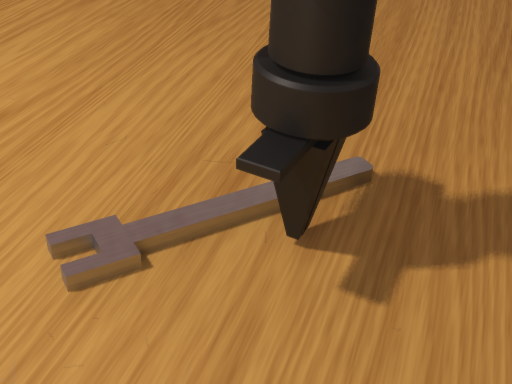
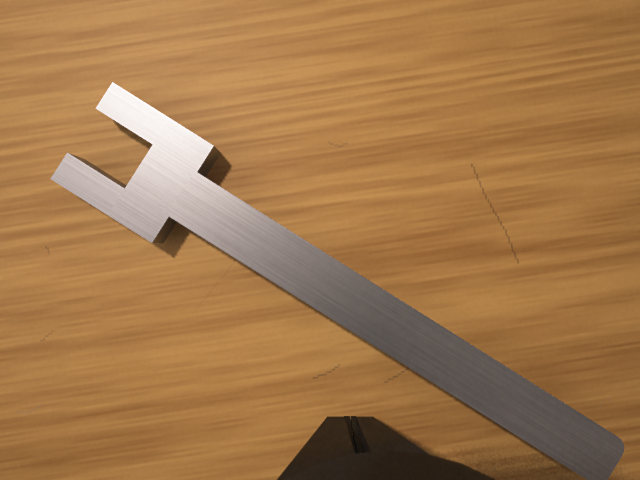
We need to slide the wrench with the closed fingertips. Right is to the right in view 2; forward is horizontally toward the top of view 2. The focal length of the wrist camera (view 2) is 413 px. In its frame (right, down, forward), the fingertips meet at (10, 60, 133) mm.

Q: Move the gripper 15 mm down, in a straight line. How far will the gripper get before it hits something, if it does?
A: About 5 mm

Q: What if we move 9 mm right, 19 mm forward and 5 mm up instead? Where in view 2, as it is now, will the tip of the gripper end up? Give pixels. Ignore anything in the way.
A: (380, 370)

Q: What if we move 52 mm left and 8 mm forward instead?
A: (189, 401)
